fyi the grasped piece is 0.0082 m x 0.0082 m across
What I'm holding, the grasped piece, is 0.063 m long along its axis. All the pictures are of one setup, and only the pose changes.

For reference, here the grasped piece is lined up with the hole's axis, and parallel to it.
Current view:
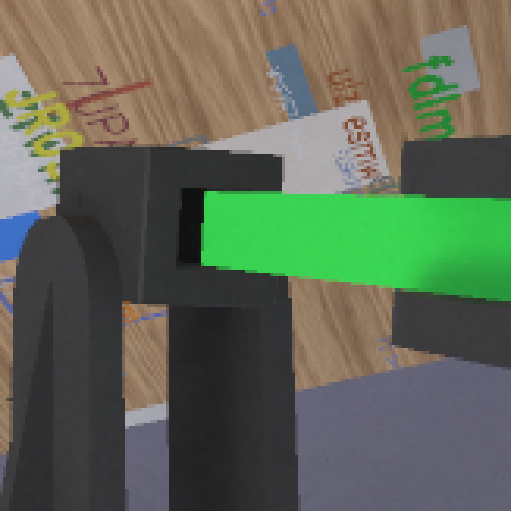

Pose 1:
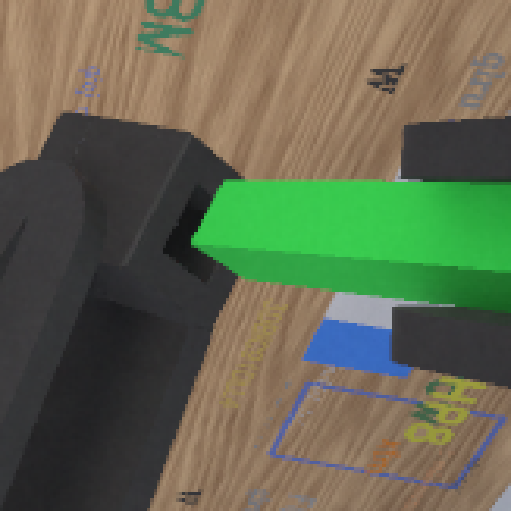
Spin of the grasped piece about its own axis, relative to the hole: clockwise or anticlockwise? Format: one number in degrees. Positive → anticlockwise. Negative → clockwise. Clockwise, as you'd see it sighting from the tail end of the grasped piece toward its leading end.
-1
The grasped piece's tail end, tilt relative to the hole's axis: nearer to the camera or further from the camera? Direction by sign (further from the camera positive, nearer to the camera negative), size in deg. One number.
-17
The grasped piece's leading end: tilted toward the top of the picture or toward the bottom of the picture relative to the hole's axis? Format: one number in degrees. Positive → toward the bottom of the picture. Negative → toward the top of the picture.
5
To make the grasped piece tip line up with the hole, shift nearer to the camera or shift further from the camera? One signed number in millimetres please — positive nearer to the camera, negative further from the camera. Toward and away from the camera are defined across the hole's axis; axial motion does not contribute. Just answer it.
-4.5
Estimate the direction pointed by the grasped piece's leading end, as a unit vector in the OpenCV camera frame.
[-0.31, -0.03, 0.95]

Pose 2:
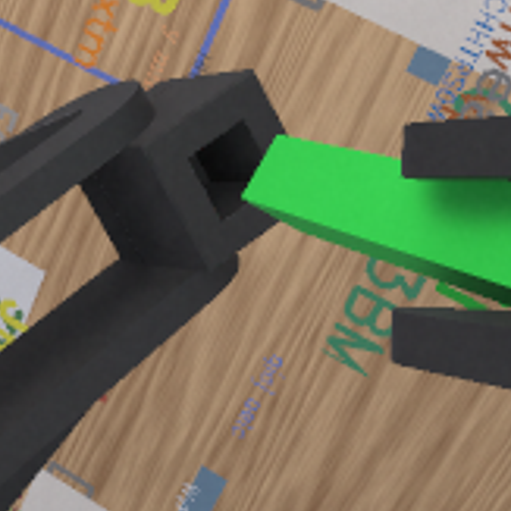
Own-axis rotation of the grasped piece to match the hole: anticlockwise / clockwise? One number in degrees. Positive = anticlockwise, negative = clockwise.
-30
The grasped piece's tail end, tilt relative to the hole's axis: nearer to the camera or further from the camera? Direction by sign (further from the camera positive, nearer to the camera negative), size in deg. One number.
-10
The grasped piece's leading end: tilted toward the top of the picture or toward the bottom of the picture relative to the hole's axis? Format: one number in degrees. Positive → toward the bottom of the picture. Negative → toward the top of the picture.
-6
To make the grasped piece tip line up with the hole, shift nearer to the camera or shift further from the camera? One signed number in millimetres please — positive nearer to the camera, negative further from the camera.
-1.0
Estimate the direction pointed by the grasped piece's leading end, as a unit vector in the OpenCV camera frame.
[-0.14, -0.14, 0.98]

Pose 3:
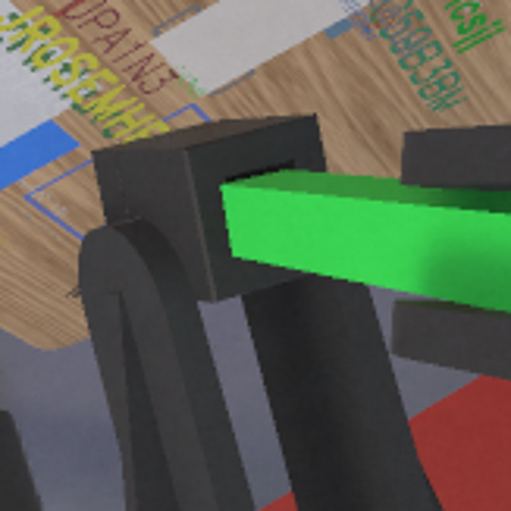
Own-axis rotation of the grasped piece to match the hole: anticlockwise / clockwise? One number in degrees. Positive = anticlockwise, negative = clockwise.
1
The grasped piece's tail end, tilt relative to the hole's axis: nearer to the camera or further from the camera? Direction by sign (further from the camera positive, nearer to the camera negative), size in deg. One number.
-5
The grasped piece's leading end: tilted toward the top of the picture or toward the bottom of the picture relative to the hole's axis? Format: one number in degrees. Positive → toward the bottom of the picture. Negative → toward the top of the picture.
-2
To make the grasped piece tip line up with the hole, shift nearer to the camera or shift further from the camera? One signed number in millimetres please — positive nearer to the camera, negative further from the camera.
-2.3
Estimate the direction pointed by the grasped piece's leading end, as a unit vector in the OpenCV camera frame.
[-0.23, -0.07, 0.97]

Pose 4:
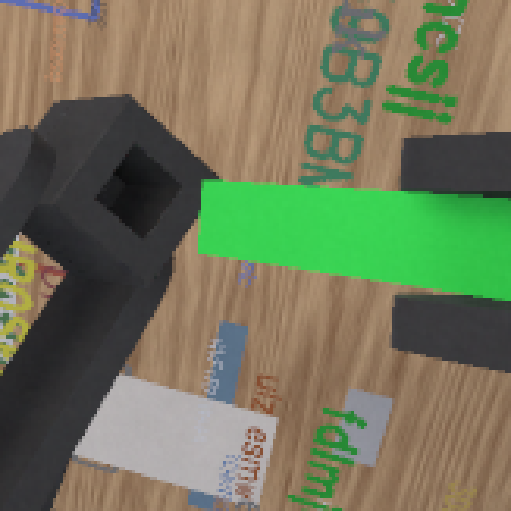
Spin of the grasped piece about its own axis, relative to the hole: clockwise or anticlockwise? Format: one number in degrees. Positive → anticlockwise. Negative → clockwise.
35
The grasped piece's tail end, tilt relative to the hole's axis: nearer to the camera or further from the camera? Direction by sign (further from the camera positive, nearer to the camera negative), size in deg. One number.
1
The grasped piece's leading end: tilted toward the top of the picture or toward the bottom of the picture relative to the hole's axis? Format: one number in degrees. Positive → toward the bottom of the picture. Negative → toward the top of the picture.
-1
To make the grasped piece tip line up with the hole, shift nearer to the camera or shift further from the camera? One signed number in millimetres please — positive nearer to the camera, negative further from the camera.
-2.9
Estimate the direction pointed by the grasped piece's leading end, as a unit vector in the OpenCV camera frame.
[-0.33, -0.06, 0.94]

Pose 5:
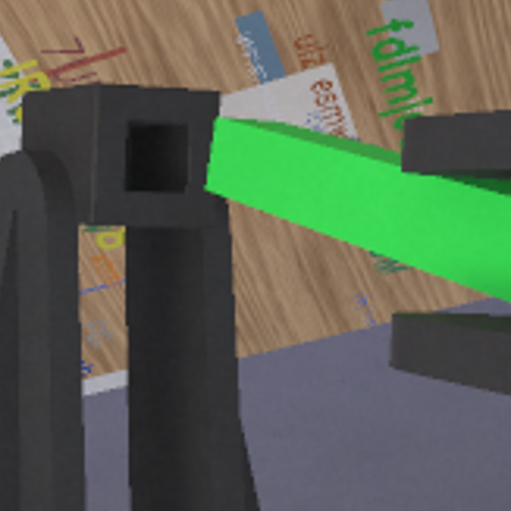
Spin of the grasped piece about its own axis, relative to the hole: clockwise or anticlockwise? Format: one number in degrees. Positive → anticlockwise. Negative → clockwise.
-1
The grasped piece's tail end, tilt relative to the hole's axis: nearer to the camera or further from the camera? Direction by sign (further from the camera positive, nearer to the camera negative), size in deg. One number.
-1
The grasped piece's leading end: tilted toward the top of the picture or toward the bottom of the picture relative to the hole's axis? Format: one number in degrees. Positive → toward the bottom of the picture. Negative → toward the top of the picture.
-10
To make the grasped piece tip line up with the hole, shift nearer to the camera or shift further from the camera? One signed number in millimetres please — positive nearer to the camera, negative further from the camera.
-2.8
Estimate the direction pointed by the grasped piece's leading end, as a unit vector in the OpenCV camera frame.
[-0.30, -0.20, 0.93]
